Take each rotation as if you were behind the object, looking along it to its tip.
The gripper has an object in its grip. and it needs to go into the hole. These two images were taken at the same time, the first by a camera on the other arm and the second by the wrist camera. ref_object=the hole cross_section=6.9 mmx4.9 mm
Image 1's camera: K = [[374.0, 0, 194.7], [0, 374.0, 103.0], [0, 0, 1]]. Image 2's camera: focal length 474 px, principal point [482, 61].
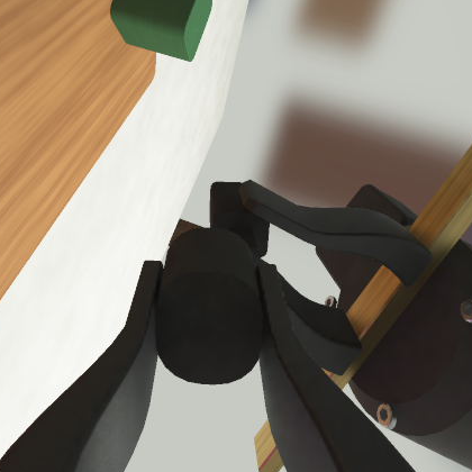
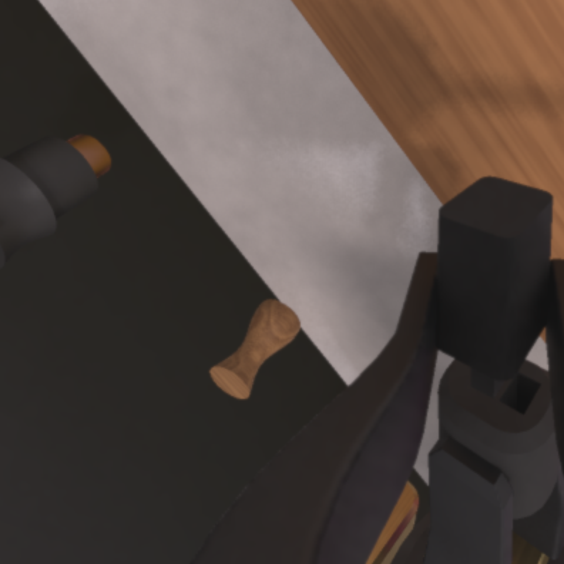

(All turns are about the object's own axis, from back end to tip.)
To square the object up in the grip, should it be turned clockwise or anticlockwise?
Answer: anticlockwise
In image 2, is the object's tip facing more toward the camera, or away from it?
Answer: away
